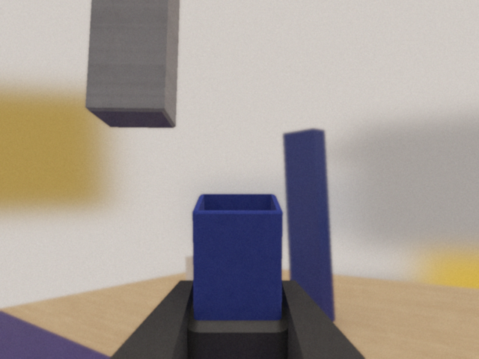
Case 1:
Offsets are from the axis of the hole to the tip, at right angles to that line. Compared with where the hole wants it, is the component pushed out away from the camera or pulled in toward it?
Pushed out

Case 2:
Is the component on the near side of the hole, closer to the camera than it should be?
No

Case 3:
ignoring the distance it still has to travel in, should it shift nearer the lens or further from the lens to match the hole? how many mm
nearer the lens, 3 mm

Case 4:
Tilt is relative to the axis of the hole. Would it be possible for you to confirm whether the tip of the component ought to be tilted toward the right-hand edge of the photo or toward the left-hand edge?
It ought to be tilted toward the right-hand edge.

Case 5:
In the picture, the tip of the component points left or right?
left

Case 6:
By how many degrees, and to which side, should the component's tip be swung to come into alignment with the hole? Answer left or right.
3 degrees, right

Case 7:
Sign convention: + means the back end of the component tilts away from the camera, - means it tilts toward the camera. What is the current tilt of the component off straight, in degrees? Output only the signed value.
+16

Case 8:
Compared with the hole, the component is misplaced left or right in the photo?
Left
